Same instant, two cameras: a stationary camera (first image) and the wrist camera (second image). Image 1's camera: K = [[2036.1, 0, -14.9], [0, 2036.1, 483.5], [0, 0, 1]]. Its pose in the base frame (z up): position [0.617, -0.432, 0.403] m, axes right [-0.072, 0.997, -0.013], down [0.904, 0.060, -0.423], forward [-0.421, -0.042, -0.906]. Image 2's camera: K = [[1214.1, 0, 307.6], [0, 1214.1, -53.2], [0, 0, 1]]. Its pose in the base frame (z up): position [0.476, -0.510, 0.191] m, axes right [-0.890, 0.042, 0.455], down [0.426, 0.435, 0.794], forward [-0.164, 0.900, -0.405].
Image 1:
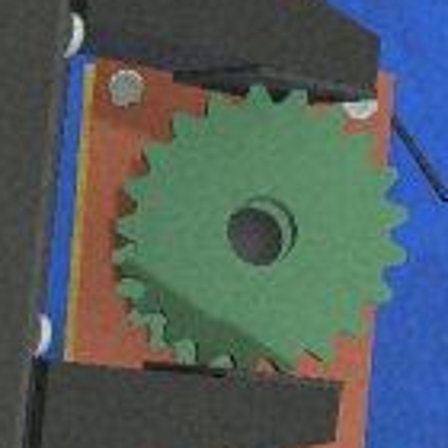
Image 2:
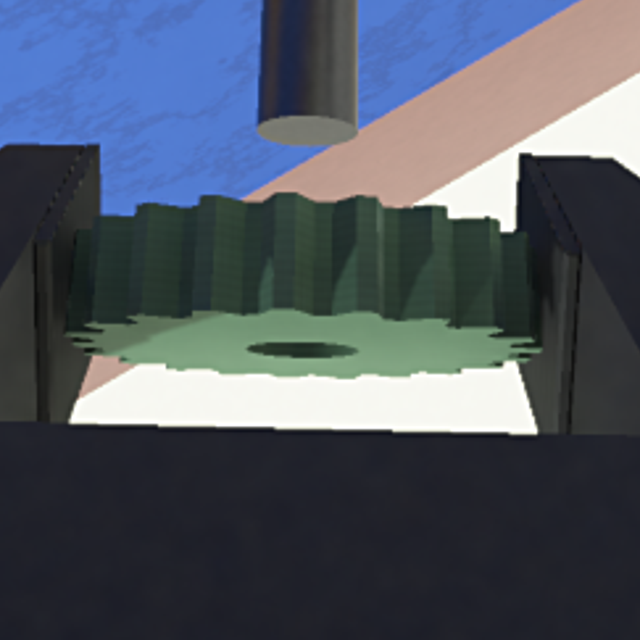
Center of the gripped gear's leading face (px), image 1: (257, 234)
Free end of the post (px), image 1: (251, 239)
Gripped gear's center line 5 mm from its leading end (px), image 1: (260, 232)
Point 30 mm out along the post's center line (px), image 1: (269, 224)
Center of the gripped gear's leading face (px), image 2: (304, 251)
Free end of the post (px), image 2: (307, 131)
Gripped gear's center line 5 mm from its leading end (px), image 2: (303, 314)
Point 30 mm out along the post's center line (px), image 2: (298, 517)
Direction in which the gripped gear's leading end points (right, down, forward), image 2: [0.02, -0.90, 0.44]
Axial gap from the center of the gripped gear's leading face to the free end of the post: 10.2 mm
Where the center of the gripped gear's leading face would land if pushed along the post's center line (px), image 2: (307, 131)
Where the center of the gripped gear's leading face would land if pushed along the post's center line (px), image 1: (251, 239)

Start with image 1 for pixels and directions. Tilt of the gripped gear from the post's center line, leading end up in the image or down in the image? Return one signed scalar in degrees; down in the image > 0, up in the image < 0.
0

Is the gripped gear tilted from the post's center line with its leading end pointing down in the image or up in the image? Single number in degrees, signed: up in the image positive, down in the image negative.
0

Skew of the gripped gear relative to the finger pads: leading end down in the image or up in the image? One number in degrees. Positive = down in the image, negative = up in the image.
0

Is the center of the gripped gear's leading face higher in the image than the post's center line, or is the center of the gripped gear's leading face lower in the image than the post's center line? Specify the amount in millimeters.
0.0 mm
